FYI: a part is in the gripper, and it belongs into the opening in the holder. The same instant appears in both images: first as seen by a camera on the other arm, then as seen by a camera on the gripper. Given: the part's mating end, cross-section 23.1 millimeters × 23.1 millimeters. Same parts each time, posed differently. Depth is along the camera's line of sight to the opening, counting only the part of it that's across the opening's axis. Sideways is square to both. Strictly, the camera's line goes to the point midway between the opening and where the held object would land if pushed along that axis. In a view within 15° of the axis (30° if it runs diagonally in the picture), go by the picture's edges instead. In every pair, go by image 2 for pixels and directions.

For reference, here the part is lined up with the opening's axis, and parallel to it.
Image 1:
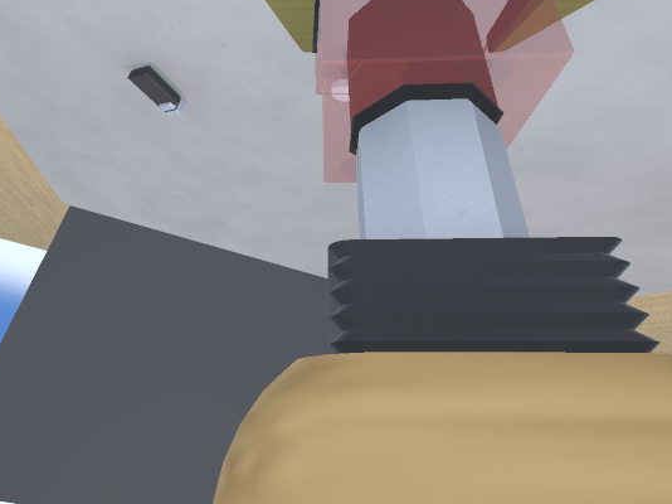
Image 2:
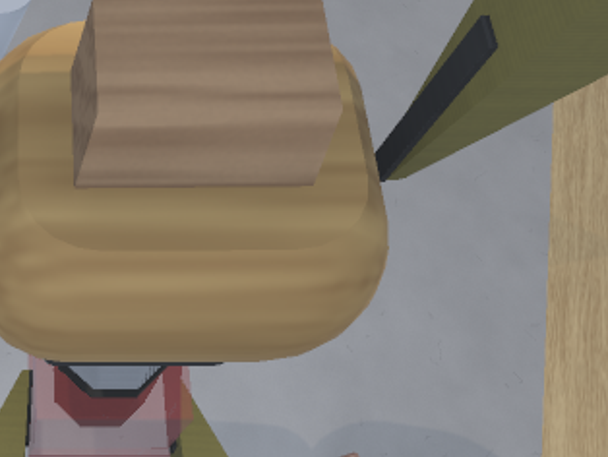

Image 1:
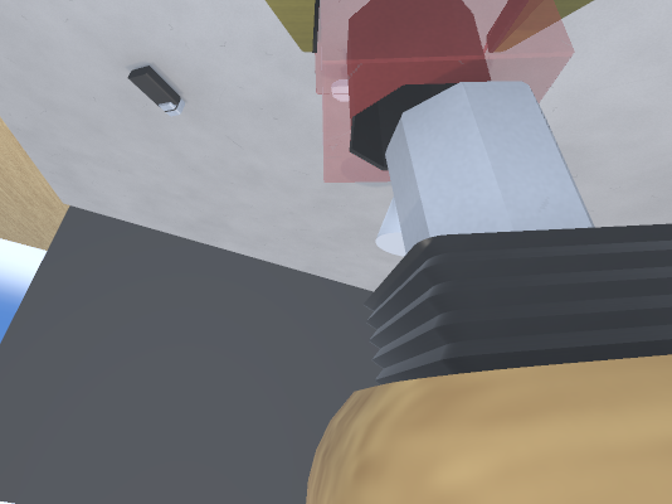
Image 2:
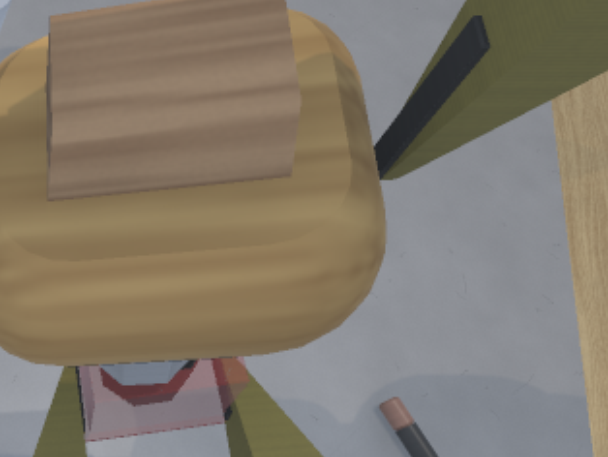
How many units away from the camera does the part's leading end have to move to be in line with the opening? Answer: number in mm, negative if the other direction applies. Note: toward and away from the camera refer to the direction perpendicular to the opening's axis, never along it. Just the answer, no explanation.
6.4

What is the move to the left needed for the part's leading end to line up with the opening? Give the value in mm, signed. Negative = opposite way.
-2.3

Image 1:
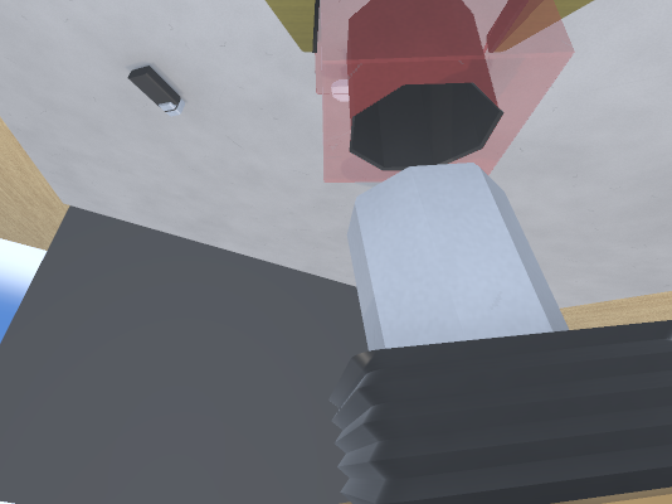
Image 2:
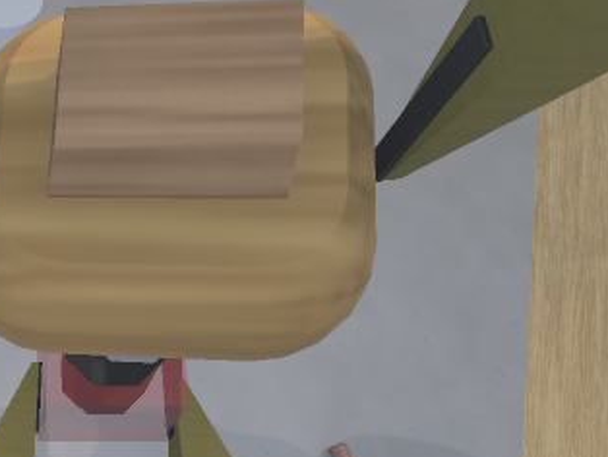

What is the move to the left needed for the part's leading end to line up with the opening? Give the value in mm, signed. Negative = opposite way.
2.3
